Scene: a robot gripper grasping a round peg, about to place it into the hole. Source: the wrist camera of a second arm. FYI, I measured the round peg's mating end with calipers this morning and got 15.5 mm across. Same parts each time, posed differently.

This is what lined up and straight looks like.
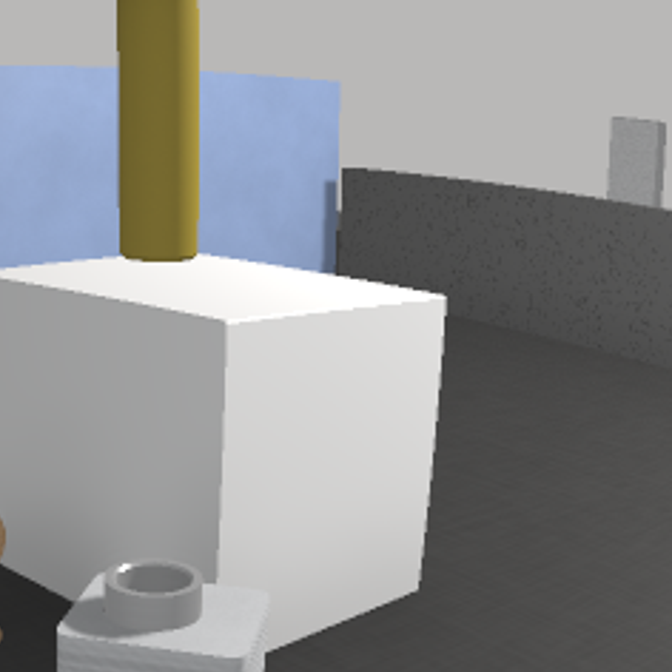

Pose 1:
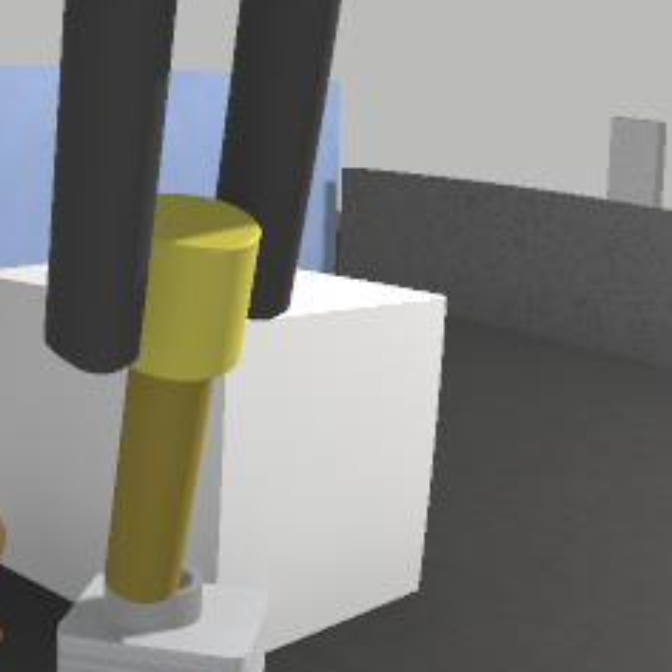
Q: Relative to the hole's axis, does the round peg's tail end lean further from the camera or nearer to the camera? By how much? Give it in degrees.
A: Nearer, 18.0°
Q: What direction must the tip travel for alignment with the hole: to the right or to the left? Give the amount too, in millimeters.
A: Right, 2.5 mm
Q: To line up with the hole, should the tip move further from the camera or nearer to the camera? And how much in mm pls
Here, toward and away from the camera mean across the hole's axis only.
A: Further, 8.4 mm
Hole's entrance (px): (153, 576)

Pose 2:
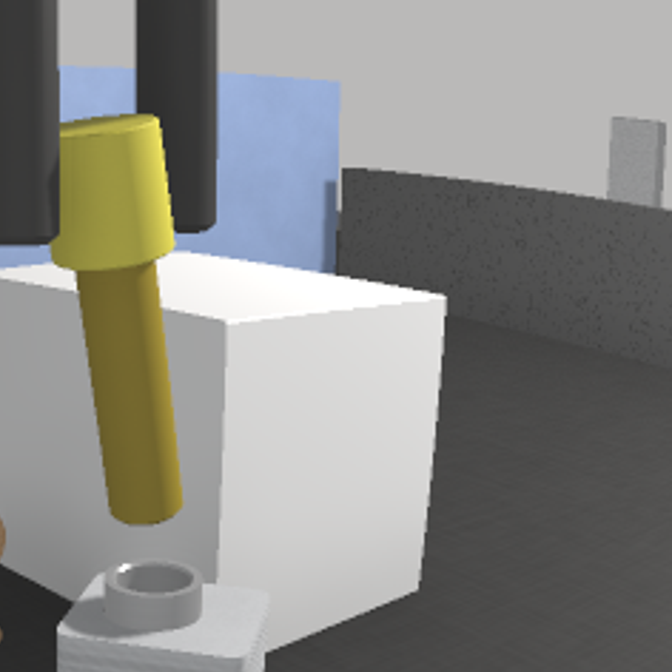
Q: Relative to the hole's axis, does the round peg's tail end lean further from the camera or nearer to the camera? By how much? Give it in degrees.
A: Nearer, 8.1°
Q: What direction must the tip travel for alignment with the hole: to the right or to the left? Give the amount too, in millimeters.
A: Right, 1.7 mm
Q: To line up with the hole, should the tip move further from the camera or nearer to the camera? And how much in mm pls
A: Further, 0.2 mm
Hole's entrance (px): (153, 576)

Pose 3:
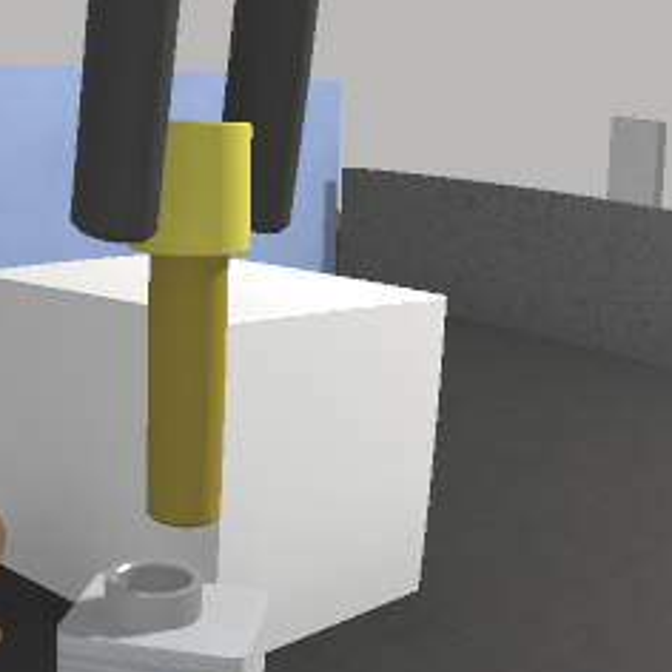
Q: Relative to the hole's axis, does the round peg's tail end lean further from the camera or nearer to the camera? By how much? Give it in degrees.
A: 0.0°
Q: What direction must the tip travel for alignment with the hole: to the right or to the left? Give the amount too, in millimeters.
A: Left, 5.9 mm
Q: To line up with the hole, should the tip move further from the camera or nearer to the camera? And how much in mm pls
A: Further, 1.8 mm
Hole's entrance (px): (153, 576)
